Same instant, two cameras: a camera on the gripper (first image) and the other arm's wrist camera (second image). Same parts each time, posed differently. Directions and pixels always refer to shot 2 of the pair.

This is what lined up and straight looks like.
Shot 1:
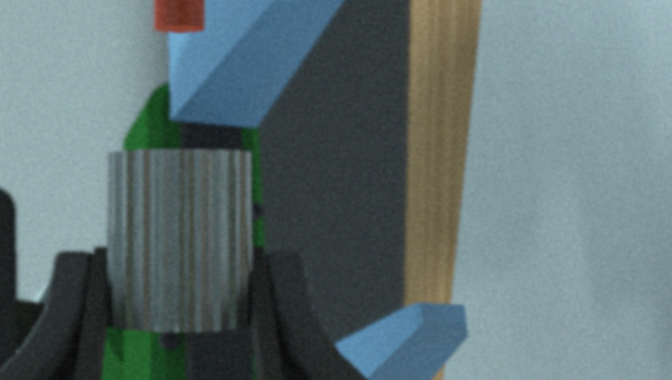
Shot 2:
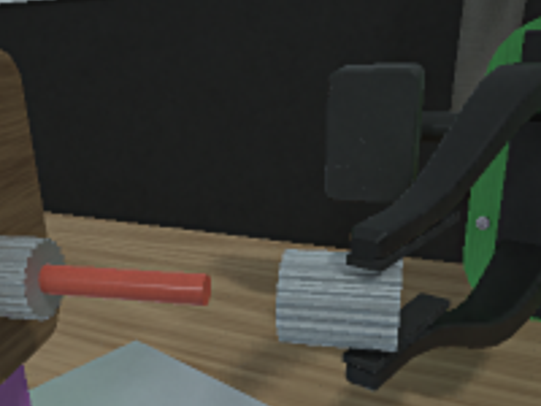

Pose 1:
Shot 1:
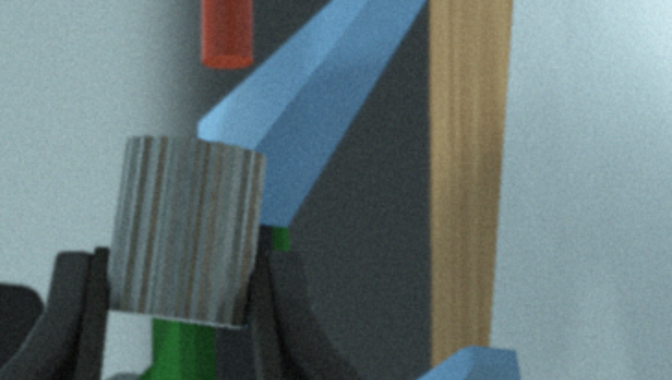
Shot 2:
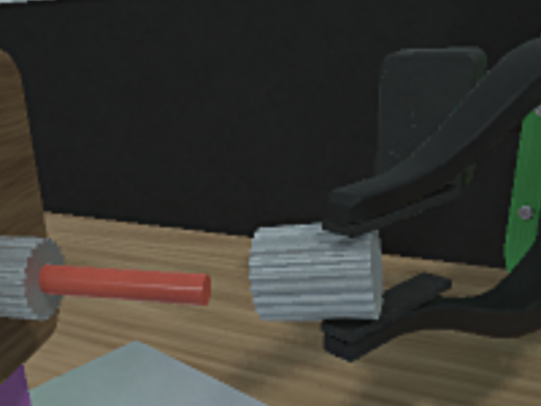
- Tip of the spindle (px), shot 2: [206, 290]
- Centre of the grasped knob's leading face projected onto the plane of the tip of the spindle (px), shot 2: [205, 271]
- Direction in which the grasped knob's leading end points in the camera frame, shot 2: [-0.92, 0.04, 0.38]
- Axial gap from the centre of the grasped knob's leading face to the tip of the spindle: 13 mm

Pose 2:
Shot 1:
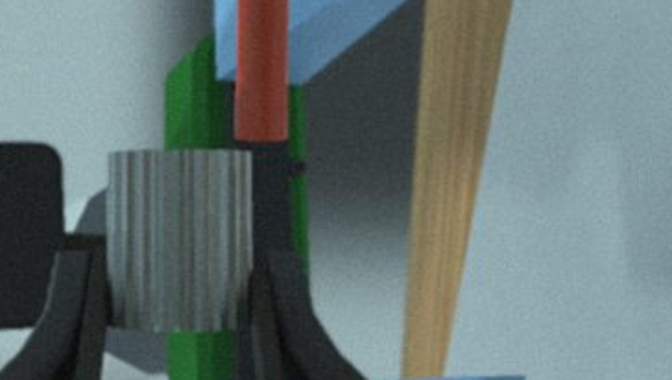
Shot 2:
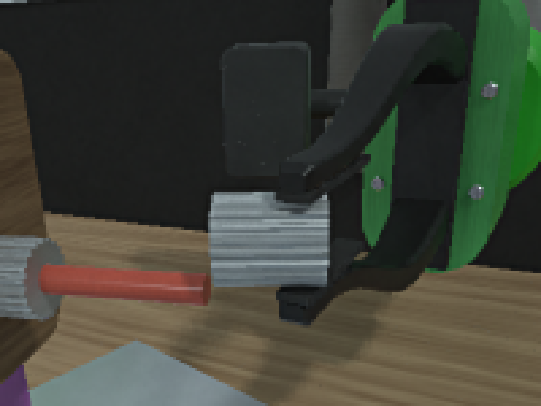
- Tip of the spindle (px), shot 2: [206, 290]
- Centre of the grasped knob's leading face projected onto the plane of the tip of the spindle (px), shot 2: [205, 239]
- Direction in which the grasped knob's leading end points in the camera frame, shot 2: [-0.99, 0.00, 0.13]
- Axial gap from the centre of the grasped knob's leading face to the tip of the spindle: 2 mm

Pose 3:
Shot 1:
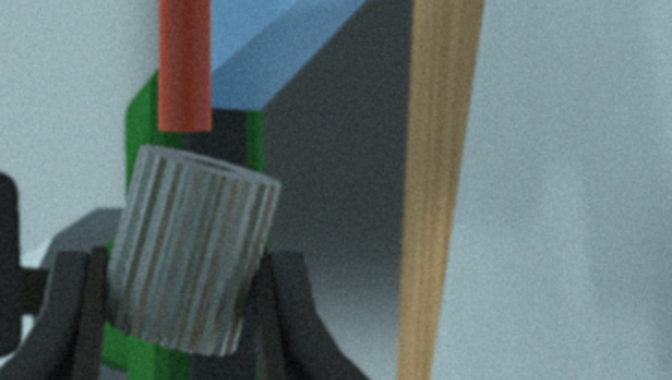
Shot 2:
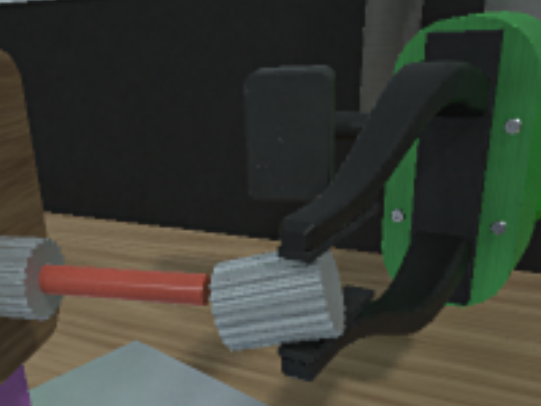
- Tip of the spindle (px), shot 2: [206, 290]
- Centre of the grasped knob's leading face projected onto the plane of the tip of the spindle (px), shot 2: [207, 304]
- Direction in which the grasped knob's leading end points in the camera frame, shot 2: [-0.90, 0.17, 0.40]
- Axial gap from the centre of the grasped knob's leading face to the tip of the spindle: 5 mm

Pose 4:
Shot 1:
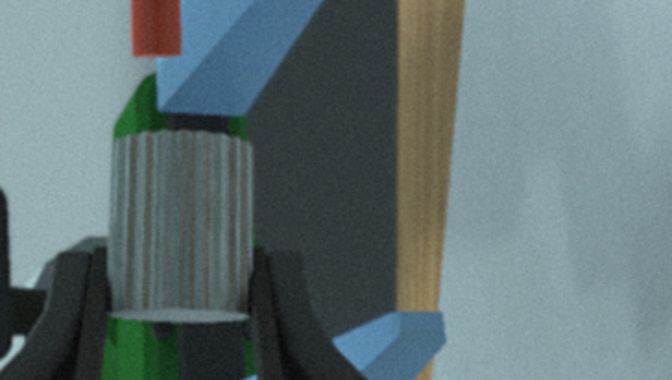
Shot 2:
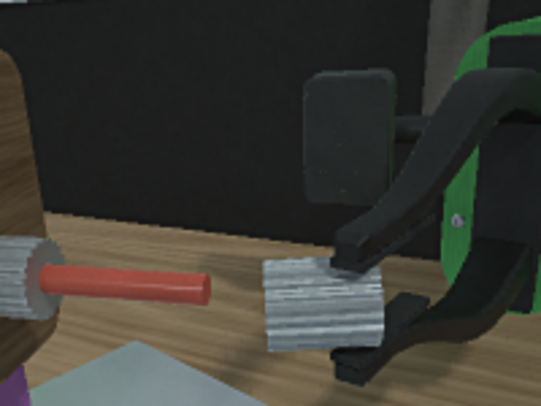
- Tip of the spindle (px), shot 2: [206, 290]
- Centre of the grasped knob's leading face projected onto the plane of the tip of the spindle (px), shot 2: [208, 301]
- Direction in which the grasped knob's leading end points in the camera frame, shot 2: [-0.99, 0.06, 0.12]
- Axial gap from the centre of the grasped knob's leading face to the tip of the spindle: 13 mm
